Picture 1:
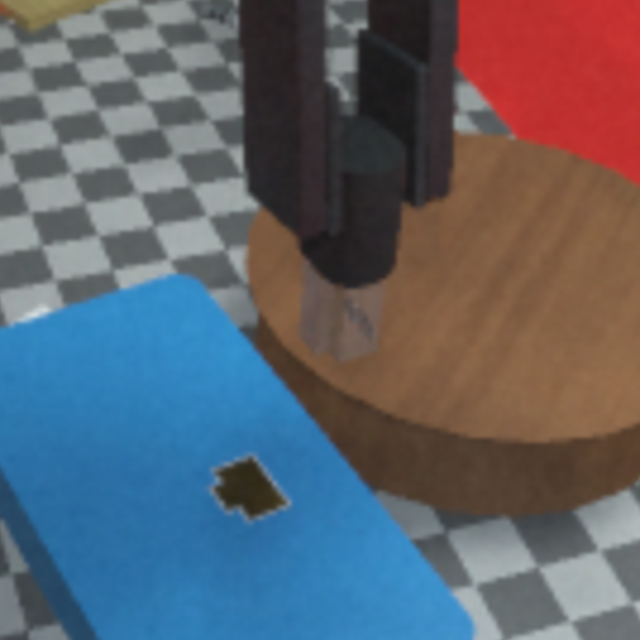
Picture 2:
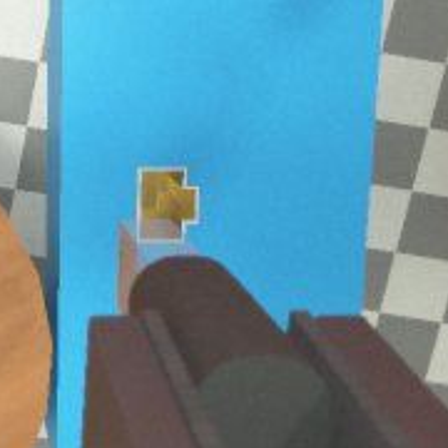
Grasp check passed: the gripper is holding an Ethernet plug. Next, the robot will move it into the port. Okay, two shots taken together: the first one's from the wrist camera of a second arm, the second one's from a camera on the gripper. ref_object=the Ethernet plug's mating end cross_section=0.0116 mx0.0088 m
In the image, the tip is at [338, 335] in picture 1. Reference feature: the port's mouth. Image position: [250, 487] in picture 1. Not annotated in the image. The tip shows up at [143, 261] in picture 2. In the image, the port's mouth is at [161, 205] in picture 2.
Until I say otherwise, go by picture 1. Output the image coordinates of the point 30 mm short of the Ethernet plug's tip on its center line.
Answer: [353, 171]

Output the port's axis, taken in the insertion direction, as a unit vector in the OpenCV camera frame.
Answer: [0.00, 0.73, 0.68]

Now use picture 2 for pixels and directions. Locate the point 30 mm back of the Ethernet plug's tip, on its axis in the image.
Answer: [236, 405]

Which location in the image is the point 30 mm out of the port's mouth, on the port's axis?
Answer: [230, 284]

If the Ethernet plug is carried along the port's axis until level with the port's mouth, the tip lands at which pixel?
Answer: [92, 184]

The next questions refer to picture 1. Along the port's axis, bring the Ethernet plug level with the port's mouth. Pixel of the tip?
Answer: [323, 478]

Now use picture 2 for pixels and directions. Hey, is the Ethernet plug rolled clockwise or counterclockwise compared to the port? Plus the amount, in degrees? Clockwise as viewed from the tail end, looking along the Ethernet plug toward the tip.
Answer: Clockwise, 1 deg

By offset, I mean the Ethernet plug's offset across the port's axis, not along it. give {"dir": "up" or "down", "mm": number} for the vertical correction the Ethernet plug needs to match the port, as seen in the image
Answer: {"dir": "down", "mm": 3.7}

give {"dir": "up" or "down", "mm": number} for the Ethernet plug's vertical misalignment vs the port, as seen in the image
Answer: {"dir": "up", "mm": 3.7}

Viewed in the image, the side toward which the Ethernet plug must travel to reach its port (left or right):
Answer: Right

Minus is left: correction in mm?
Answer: 11.9 mm

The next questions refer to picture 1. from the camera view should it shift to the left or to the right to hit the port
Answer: to the left
